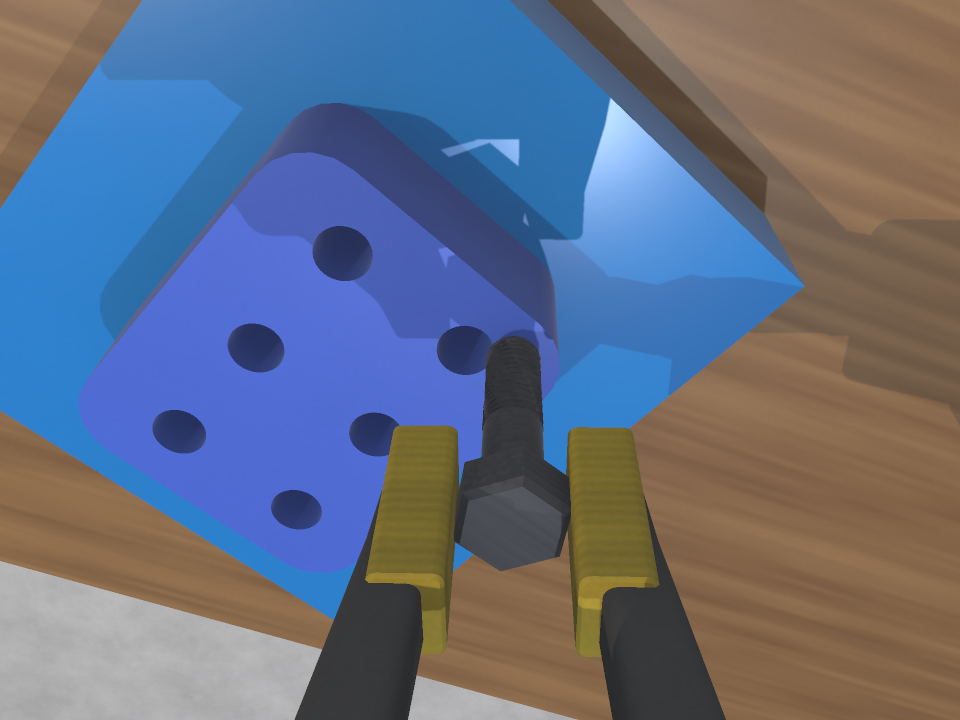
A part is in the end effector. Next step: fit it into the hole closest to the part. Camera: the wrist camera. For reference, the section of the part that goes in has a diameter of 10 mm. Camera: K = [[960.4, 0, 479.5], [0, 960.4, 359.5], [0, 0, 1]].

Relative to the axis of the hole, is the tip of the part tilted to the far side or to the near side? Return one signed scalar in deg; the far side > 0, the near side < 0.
0.0
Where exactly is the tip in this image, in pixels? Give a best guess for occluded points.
(513,358)
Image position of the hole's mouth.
(465,350)
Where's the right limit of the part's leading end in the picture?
(539,359)
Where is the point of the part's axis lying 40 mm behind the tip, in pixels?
(512,501)
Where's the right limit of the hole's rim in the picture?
(493,352)
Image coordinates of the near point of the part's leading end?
(514,335)
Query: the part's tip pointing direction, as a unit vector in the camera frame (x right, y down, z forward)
[0.03, -0.52, 0.85]
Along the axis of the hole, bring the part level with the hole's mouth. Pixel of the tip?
(513,351)
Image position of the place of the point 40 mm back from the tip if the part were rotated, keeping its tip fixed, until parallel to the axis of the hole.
(512,501)
